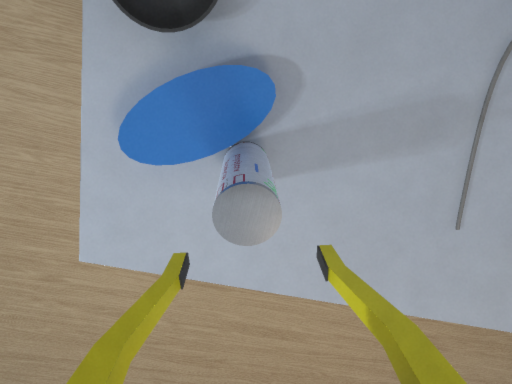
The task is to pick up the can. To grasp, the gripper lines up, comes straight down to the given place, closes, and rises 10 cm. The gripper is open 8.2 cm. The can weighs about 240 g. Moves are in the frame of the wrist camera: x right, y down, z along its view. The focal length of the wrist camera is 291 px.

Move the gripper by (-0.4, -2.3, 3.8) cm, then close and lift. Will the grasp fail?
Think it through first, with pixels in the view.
Open fingertips: (195, 217) and (301, 212)
Their height above the table: 13.0 cm
Way in: clear.
The fingers overlap it by 0.4 cm from their tips.
Width at the pads: 5.2 cm
Once gripped, the pads press on it head-on.
Weight: about 240 g
Center of mass: (246, 184), 0.3 cm horizontally from the middle of where it's gripped
The pads can hold that.
Answer: No.

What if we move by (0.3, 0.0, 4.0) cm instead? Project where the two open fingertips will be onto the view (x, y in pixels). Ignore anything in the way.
(204, 246) and (309, 241)

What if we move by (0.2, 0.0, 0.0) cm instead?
(191, 258) and (319, 251)

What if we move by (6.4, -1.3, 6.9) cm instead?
(280, 225) and (373, 220)

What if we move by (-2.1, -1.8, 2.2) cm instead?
(166, 226) and (280, 220)
